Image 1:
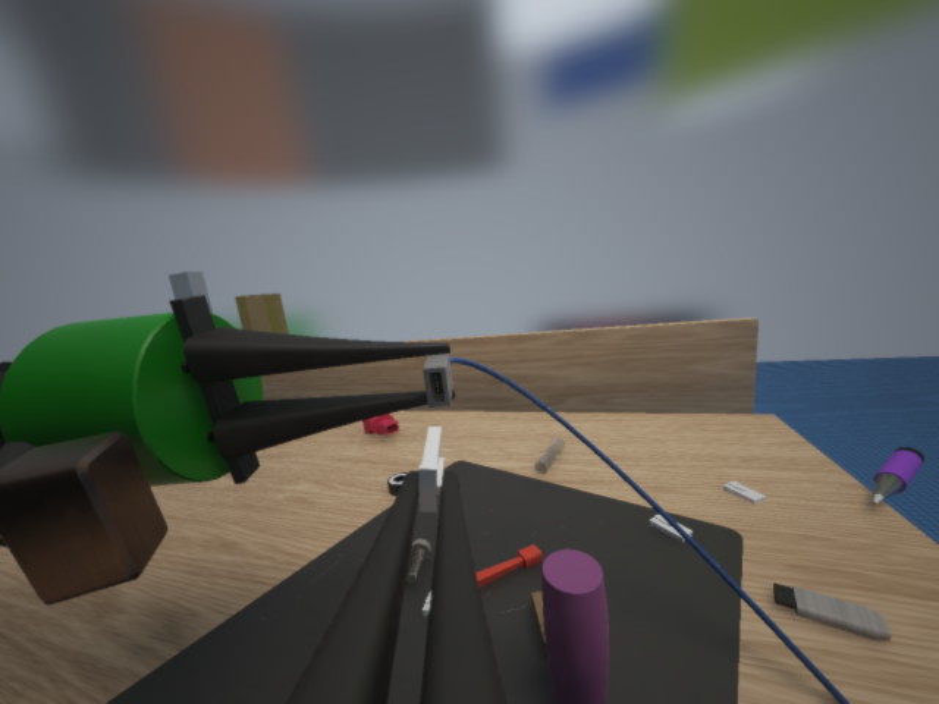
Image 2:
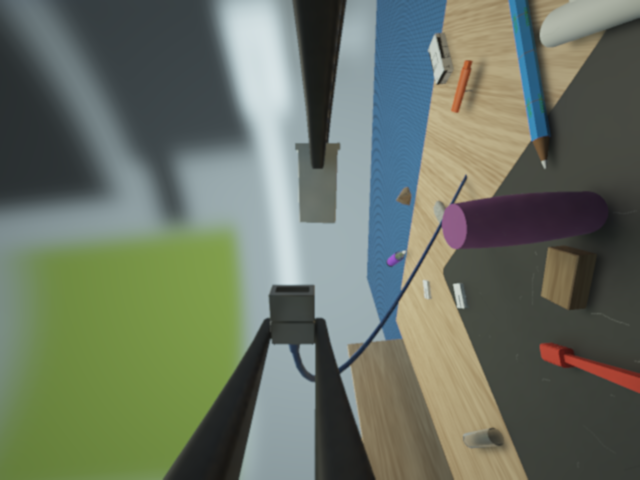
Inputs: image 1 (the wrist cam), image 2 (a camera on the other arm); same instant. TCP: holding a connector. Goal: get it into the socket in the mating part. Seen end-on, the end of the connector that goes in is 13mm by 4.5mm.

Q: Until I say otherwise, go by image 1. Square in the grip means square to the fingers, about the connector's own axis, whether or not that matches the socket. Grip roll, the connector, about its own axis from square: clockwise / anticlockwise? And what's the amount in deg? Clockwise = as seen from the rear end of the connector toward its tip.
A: 2 degrees clockwise

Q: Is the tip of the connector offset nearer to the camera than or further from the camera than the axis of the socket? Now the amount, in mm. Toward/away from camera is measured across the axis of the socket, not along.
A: 9.5 mm further

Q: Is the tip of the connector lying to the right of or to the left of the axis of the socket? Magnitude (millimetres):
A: 3.0 mm right

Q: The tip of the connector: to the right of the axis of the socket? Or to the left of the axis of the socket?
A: Right
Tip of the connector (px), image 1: [434, 443]
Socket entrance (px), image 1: [437, 387]
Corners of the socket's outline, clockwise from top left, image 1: [428, 372], [441, 371], [444, 401], [433, 403]
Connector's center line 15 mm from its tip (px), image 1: [431, 467]
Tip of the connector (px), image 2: [317, 221]
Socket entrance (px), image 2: [292, 289]
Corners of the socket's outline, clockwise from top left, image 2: [276, 286], [309, 286], [309, 292], [274, 292]
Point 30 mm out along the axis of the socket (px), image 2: [289, 215]
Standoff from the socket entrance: 27.5 mm
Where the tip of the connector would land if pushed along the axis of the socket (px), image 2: [317, 289]
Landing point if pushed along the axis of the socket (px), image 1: [440, 409]
